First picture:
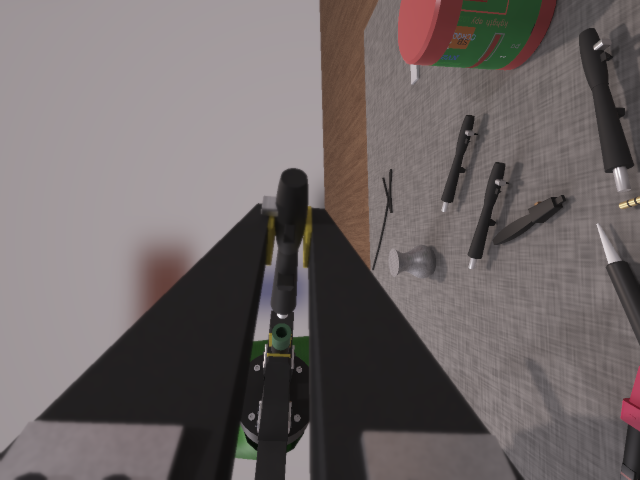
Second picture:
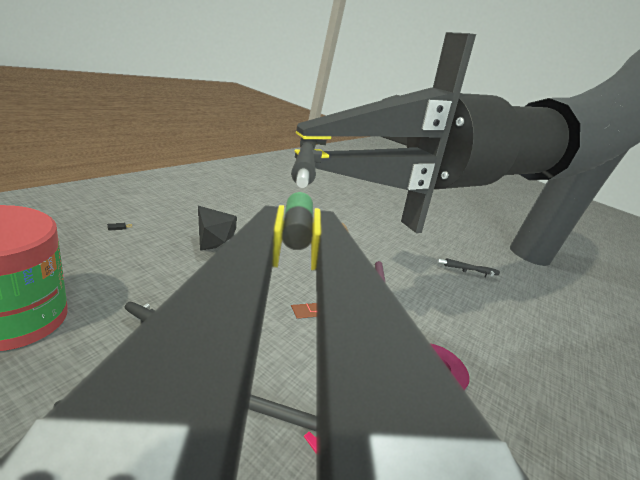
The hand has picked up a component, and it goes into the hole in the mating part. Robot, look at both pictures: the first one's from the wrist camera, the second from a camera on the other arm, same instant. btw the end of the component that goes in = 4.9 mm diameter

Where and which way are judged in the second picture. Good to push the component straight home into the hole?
Yes. It's lined up and straight, so guide it straight in.
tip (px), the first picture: (282, 313)
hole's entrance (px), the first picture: (281, 332)
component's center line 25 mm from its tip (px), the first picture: (284, 287)
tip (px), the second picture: (302, 182)
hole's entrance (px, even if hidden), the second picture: (299, 204)
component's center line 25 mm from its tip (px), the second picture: (304, 164)
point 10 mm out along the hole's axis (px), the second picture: (300, 193)
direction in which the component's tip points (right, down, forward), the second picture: [-0.01, 0.48, -0.87]
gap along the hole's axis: 21.8 mm
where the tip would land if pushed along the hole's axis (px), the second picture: (300, 204)
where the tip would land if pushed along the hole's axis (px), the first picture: (281, 332)
